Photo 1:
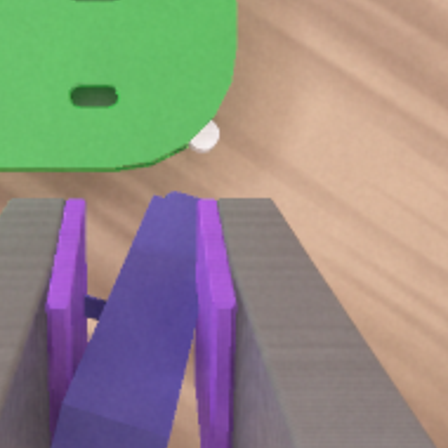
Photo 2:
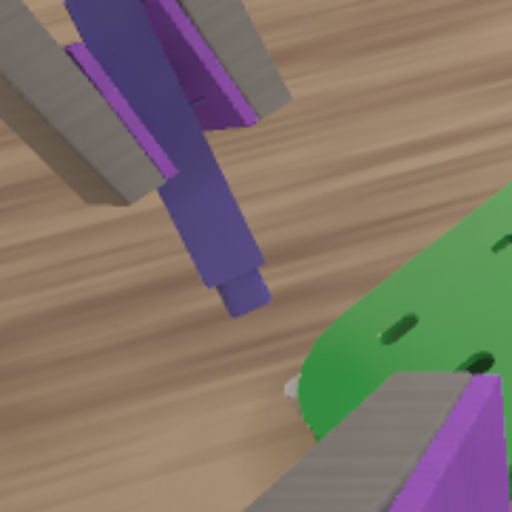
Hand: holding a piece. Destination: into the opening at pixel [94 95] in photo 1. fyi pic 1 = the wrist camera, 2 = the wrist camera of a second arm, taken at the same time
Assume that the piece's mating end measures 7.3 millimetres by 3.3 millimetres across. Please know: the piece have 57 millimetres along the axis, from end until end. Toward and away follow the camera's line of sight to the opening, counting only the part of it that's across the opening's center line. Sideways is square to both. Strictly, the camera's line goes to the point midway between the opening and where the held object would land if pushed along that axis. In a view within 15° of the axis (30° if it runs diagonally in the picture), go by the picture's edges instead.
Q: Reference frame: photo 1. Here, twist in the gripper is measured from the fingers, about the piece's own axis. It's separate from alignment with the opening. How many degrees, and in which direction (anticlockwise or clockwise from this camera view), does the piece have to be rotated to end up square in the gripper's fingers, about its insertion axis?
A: 13°, anticlockwise
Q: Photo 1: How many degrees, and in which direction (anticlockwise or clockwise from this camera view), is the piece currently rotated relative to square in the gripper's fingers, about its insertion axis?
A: 13°, clockwise
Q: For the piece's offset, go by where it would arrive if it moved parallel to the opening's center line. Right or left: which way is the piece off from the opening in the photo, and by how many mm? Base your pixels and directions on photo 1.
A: Right, 14.4 mm
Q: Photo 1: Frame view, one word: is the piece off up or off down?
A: down
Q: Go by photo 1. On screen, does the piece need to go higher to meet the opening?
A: Yes
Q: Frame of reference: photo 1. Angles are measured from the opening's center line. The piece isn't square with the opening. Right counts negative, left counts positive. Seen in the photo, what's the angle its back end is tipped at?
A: 10°
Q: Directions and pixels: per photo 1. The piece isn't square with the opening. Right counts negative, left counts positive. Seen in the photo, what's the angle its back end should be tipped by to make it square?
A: -10°
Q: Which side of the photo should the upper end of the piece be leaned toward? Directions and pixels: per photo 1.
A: The right.
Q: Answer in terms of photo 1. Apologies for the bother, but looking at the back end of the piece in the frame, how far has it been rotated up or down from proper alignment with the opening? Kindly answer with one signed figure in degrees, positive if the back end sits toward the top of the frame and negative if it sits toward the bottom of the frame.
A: -25°
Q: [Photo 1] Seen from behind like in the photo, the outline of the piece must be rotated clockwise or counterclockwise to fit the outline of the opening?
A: counterclockwise
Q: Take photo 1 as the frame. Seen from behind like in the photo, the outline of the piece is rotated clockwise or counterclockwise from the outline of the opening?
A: clockwise
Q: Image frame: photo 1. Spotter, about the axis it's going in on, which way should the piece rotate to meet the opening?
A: Counterclockwise
